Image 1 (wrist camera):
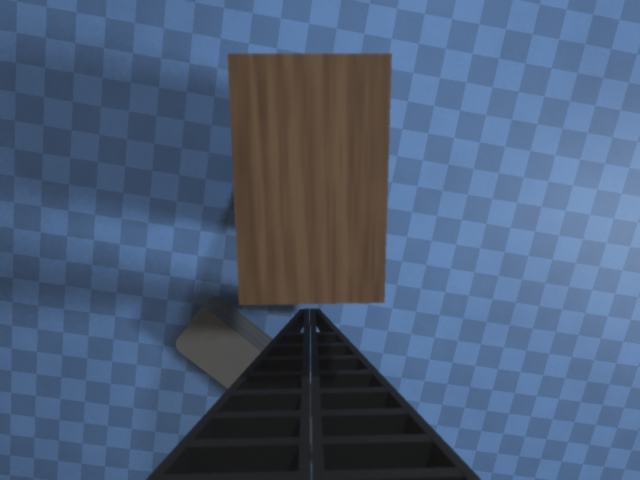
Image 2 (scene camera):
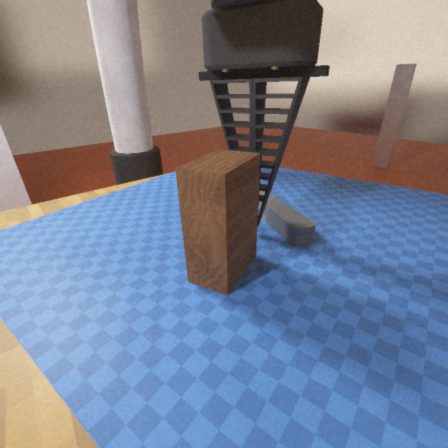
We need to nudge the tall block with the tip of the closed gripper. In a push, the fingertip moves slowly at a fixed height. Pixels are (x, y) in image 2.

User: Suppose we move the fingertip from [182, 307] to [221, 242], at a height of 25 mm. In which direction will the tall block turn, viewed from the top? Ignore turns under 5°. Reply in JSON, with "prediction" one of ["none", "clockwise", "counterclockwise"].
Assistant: {"prediction": "none"}
